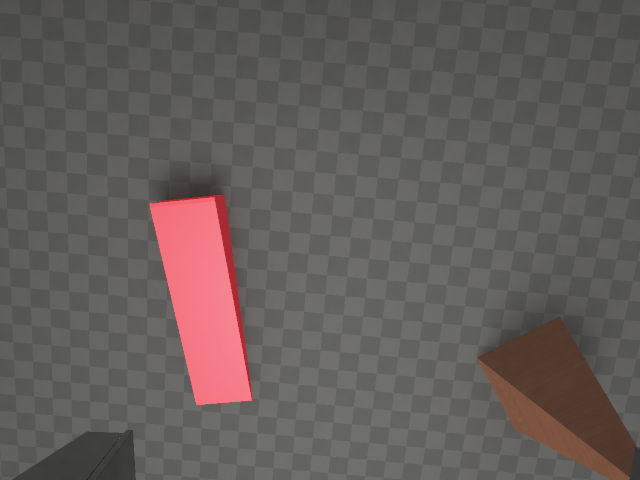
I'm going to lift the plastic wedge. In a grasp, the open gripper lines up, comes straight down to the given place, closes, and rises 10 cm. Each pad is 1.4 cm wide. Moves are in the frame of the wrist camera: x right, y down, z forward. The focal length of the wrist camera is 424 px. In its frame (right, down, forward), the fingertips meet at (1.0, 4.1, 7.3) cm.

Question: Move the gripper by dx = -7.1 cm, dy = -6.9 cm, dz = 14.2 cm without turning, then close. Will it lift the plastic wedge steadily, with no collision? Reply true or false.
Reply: false

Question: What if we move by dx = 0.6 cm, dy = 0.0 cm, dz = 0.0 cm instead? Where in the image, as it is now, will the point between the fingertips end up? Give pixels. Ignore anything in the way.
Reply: (414, 474)

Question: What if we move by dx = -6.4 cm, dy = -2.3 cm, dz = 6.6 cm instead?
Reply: (155, 292)

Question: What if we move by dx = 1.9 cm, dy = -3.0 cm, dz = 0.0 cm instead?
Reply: (487, 302)
